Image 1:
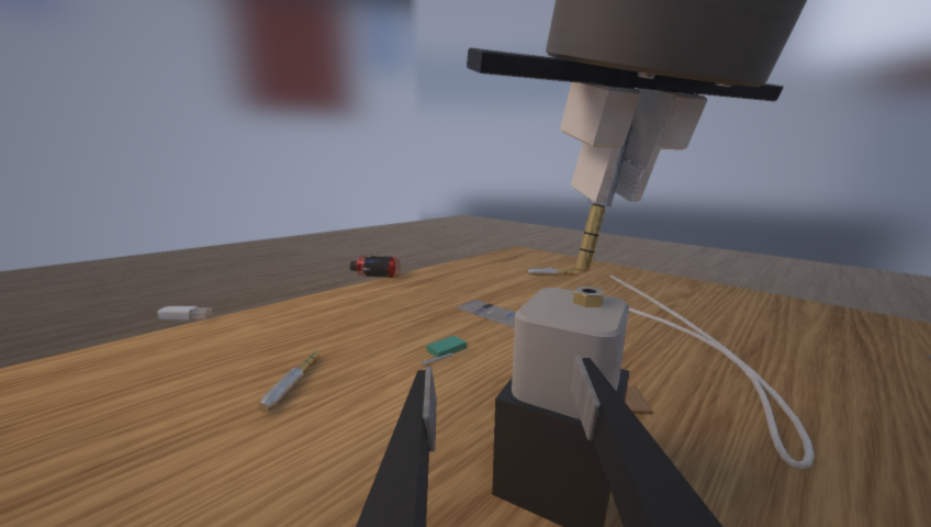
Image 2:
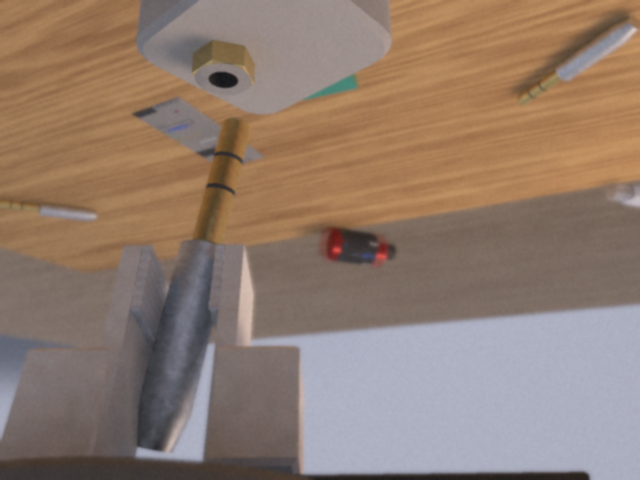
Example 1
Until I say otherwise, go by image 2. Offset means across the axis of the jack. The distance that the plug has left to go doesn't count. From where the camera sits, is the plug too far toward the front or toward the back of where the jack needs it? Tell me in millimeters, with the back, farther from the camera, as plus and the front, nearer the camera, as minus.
+2.0 mm
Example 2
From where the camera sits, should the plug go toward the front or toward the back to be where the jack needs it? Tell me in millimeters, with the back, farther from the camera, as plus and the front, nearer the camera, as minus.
-2.0 mm
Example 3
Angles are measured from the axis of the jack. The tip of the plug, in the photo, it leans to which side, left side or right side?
right
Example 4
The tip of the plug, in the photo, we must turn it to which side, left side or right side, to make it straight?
left
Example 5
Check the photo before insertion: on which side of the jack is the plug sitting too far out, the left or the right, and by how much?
The right, 3.6 mm
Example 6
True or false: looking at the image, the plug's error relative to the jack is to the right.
True
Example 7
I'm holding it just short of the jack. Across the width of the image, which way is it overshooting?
To the right.
